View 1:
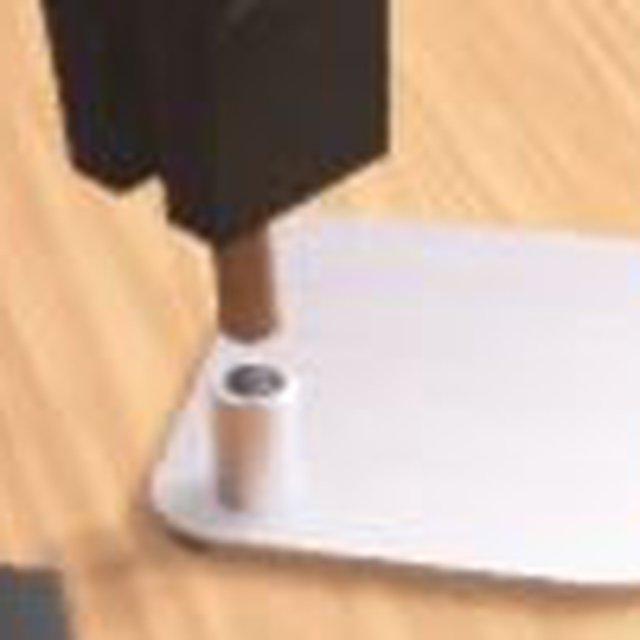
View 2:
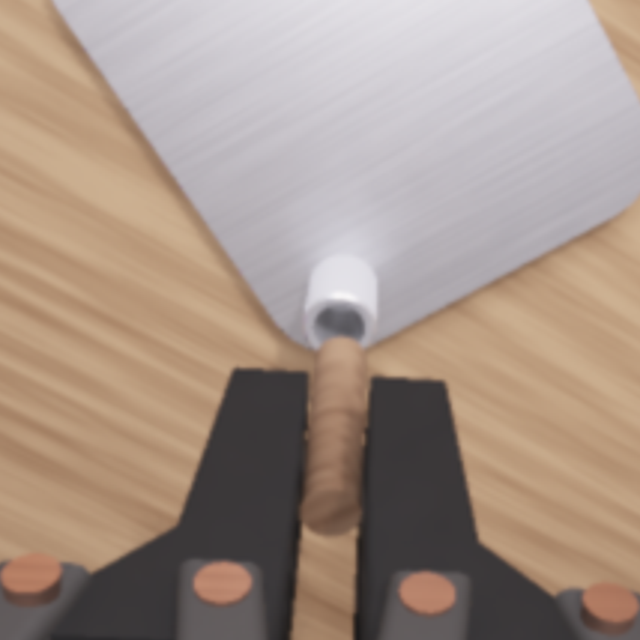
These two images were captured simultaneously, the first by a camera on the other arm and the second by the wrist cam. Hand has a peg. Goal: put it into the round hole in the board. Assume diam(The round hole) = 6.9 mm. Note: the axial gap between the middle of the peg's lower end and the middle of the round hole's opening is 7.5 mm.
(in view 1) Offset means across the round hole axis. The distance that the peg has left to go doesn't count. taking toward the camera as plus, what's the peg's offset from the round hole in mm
+0.9 mm
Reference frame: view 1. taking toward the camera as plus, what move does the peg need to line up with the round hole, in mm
-0.9 mm
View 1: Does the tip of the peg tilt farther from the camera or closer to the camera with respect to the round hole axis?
farther
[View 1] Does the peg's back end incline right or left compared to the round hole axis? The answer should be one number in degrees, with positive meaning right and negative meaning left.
-4
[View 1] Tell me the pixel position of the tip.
[250, 326]
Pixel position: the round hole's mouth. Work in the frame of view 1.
[252, 381]
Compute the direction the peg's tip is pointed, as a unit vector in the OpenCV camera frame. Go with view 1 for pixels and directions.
[0.13, 0.82, 0.56]
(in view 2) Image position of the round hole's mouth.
[339, 328]
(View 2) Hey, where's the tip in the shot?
[341, 358]
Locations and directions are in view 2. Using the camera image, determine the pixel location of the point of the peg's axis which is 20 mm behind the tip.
[334, 453]
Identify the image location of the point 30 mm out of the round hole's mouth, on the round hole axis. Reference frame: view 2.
[327, 444]
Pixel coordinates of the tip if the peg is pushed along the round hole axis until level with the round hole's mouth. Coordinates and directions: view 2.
[343, 333]
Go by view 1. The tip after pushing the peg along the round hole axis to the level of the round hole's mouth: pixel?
[251, 386]
